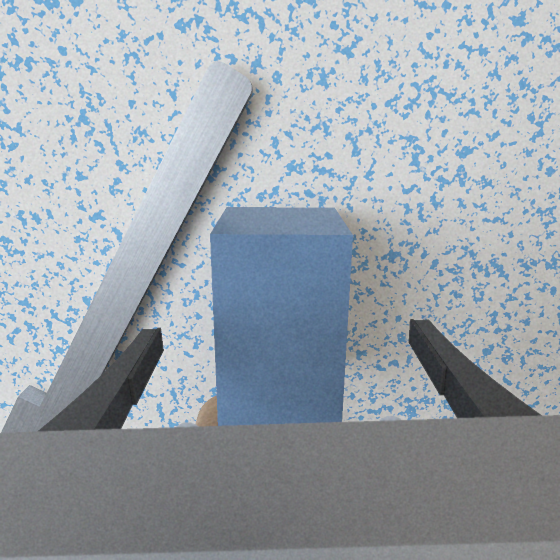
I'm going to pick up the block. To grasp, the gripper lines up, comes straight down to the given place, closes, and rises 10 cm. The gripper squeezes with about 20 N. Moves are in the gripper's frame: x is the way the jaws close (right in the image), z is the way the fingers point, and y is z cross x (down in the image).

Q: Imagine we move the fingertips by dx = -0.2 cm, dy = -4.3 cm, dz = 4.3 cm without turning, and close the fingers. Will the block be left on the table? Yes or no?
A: Yes

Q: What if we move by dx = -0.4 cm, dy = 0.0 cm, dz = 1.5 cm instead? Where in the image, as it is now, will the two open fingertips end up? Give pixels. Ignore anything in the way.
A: (161, 320) and (386, 313)

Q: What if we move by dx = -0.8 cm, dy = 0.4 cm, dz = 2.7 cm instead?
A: (160, 316) and (369, 309)

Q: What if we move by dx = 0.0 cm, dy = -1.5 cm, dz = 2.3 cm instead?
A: (172, 272) and (394, 265)

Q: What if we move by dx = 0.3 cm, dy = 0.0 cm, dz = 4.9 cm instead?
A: (196, 288) and (385, 281)

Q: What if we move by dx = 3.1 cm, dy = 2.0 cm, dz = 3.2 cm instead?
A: (264, 345) and (463, 339)

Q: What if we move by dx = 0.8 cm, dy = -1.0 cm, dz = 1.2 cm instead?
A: (191, 297) and (425, 289)
